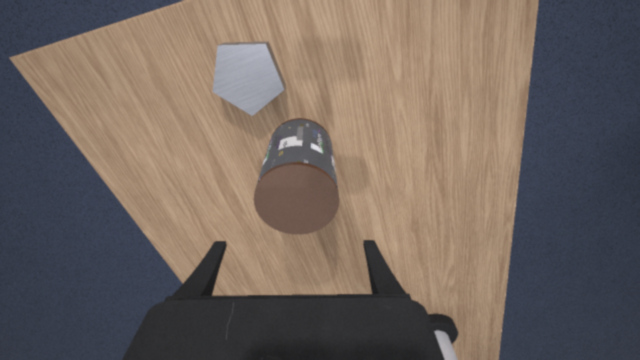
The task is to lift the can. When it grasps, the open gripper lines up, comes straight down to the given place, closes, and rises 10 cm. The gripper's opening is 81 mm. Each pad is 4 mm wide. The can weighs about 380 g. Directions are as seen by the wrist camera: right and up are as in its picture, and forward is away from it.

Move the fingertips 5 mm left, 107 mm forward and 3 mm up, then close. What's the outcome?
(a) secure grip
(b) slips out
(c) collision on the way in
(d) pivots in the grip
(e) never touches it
b

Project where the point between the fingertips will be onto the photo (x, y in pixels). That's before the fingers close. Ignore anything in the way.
(299, 215)
